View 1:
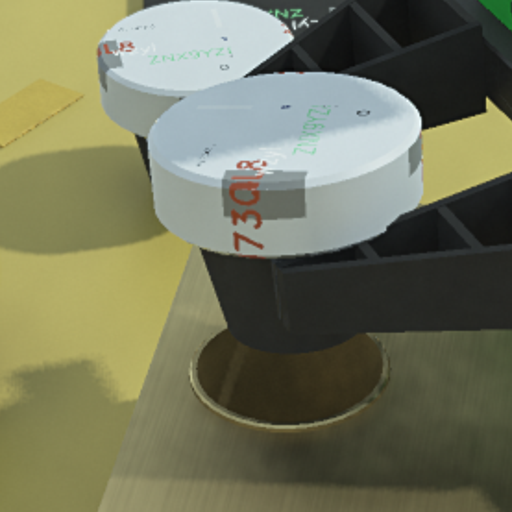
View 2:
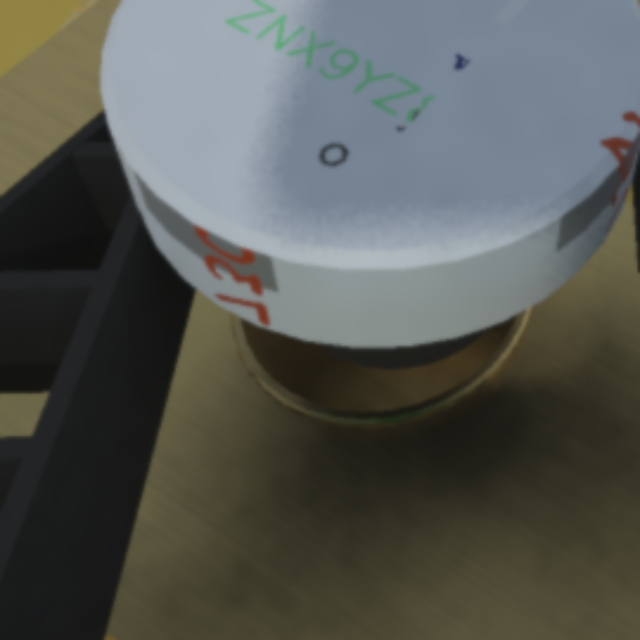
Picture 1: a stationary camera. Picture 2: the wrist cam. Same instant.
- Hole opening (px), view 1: (289, 365)
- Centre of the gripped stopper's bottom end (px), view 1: (297, 318)
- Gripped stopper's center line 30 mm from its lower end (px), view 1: (286, 160)
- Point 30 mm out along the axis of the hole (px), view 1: (284, 218)
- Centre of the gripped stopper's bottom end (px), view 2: (399, 267)
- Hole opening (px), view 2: (384, 279)
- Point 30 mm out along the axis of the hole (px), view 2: (337, 110)
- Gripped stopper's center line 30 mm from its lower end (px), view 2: (390, 83)
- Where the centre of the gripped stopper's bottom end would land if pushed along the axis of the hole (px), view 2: (408, 301)
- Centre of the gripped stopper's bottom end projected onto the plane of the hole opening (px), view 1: (298, 352)
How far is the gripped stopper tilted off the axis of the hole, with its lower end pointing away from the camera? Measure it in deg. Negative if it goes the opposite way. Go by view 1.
-6
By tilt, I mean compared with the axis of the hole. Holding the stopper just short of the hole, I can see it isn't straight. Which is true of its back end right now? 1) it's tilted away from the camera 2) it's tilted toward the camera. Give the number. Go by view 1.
1
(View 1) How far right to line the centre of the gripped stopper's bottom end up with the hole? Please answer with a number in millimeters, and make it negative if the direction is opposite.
-1.6
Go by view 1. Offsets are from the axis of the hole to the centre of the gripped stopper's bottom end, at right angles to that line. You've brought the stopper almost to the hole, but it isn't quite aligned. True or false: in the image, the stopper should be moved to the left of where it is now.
True
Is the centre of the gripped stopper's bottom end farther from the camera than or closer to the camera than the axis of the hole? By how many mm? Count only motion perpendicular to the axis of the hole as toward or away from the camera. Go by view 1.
Farther, 3.9 mm
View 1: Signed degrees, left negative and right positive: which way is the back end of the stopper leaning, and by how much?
-2°
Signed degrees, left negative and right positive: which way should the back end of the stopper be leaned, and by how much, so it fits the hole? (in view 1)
+2°
